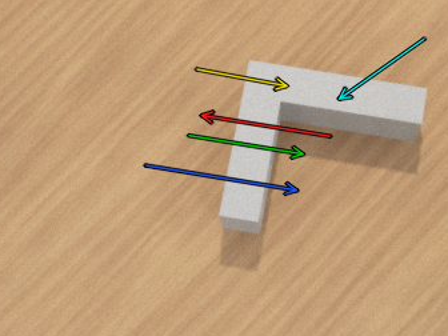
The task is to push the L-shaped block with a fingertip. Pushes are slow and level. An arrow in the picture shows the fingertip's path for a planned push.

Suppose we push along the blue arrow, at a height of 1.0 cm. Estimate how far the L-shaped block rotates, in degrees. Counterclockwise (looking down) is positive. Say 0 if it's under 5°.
38

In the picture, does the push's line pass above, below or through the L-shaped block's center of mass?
Below it

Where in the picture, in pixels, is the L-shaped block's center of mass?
(299, 127)

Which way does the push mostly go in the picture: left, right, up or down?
right

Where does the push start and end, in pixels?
From (145, 165) to (296, 190)
